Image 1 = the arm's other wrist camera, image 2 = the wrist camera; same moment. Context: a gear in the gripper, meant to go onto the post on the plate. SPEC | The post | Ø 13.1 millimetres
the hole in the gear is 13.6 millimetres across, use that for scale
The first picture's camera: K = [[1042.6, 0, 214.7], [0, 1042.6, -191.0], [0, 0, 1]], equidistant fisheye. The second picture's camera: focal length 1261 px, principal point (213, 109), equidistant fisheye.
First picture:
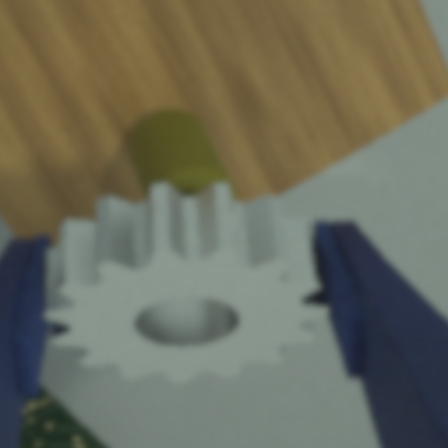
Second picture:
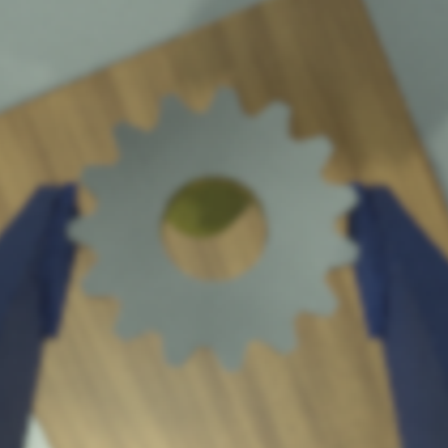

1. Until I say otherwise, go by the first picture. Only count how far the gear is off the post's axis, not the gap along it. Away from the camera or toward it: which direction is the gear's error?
Toward the camera.

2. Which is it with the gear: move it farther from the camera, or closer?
Move it farther from the camera, 3.9 mm.

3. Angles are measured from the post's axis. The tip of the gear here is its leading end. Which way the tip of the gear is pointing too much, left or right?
It points too much to the right.

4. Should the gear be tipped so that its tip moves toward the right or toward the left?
Its tip should move toward the left.

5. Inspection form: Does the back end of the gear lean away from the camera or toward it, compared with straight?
The back end leans 15° away from the camera.

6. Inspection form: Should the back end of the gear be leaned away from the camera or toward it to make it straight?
The back end should be leaned 15° toward the camera.

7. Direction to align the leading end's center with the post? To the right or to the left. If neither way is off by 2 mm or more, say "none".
Right
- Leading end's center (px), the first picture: (183, 261)
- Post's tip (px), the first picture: (196, 210)
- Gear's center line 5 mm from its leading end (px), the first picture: (185, 292)
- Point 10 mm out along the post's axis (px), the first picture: (214, 251)
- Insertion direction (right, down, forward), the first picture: [-0.26, -0.25, 0.93]
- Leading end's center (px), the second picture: (214, 235)
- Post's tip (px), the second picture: (197, 196)
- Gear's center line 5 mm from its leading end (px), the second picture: (214, 232)
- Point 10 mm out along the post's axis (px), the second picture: (181, 209)
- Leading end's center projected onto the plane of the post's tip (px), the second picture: (233, 216)
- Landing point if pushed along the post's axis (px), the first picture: (160, 202)

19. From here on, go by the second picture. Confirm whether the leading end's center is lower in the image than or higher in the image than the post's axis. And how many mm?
Lower, 2.6 mm

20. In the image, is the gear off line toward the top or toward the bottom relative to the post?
Toward the bottom

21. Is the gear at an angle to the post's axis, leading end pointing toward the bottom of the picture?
Yes

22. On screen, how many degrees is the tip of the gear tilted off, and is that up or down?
18°, down
